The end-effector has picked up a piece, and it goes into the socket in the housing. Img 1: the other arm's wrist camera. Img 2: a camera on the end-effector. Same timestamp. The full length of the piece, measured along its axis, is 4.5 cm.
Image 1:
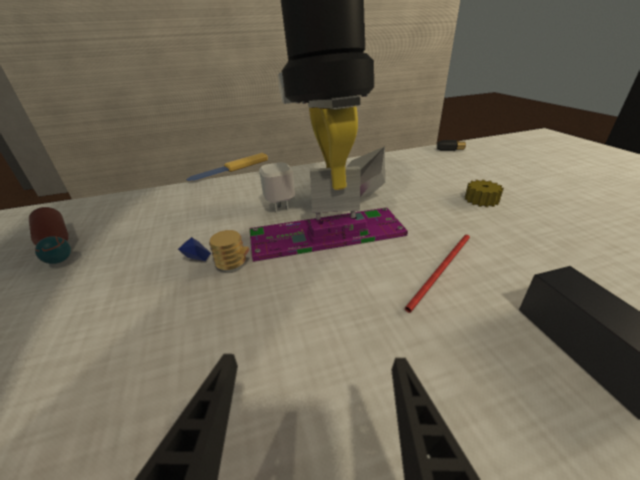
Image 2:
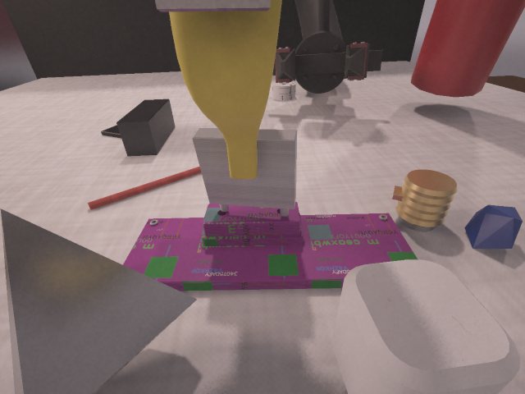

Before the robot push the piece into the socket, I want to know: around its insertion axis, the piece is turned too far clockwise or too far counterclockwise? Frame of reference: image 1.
Too far clockwise

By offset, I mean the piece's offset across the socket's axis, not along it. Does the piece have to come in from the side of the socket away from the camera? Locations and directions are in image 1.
Yes

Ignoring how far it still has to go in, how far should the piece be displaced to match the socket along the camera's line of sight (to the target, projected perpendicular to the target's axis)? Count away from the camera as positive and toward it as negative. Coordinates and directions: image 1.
-1.5 mm

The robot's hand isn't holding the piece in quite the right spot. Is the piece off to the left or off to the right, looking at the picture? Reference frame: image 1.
It's off to the left.

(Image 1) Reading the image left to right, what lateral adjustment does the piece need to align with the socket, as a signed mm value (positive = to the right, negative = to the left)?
+1.7 mm

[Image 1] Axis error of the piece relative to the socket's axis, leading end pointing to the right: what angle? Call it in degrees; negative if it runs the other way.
0.1

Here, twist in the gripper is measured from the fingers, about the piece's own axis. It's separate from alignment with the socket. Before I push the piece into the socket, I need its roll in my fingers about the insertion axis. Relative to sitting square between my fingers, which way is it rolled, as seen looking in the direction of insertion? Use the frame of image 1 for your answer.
Clockwise

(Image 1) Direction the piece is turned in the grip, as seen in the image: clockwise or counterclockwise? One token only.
clockwise

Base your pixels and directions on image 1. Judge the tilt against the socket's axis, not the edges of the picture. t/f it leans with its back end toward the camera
false

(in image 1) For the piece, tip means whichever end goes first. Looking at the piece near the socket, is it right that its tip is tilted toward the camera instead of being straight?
Yes
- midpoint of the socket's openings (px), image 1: (337, 220)
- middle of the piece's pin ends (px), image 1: (335, 218)
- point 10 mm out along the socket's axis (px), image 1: (337, 210)
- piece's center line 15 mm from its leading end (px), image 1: (335, 202)
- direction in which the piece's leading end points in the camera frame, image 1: [0.04, 0.90, 0.43]
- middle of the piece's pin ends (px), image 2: (254, 211)
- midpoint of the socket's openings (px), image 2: (251, 211)
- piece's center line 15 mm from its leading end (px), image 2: (251, 189)
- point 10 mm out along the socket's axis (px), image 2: (250, 195)
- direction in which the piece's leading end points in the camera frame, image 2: [0.07, 0.74, 0.66]
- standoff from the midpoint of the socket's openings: 0.13 cm
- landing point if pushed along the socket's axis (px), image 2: (254, 213)
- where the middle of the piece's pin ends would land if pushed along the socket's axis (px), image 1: (335, 219)
